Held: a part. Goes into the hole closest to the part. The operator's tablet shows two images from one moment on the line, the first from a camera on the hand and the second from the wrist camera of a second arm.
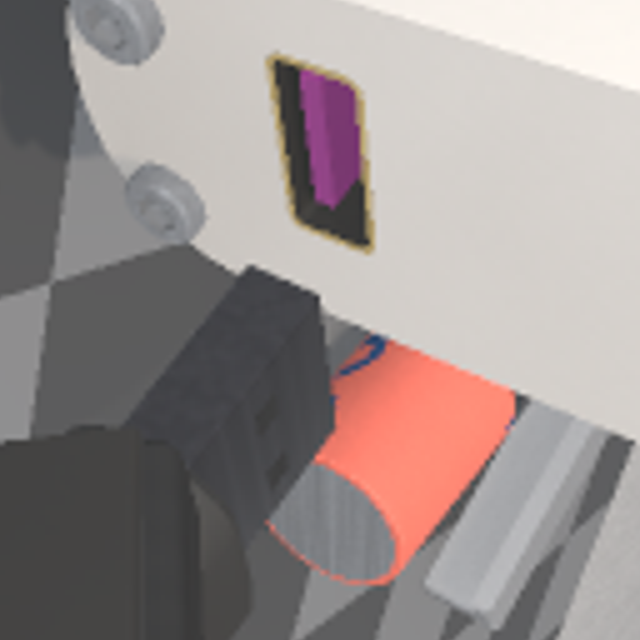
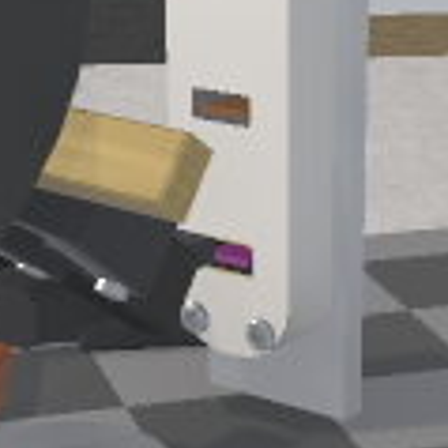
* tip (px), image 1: (296, 348)
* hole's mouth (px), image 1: (323, 159)
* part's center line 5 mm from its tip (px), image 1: (244, 416)
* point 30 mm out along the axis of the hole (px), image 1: (7, 560)
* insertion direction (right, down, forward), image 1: [0.57, -0.77, 0.29]
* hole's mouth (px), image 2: (223, 255)
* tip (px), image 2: (187, 243)
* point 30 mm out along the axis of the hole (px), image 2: (108, 299)
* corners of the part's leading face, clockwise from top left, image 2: (160, 223), (215, 237), (215, 262), (161, 248)
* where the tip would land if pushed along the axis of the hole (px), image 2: (229, 228)
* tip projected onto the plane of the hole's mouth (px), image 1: (403, 205)
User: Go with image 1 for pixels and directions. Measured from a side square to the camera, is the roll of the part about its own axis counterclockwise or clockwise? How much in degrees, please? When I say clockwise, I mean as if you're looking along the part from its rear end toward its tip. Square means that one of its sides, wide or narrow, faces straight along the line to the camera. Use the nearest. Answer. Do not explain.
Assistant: counterclockwise, 26.1°
